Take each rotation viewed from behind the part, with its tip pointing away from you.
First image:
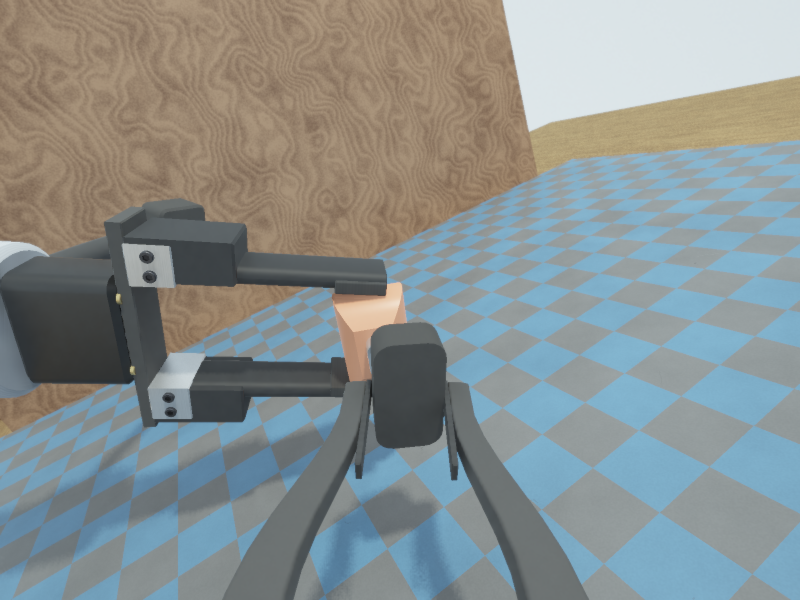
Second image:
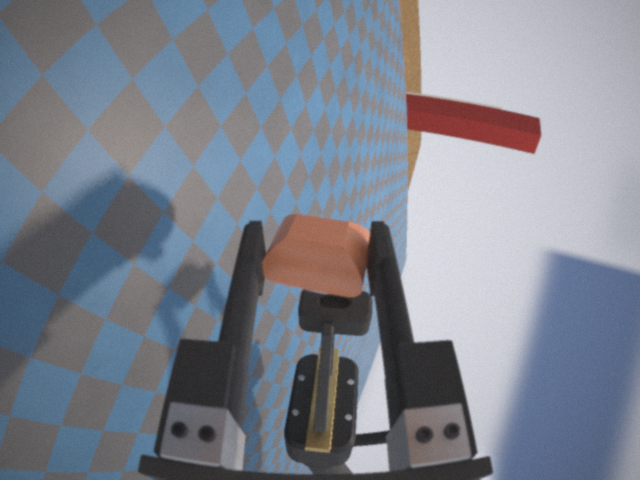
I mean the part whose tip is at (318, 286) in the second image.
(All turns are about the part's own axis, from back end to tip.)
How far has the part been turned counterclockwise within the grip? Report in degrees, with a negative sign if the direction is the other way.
-13
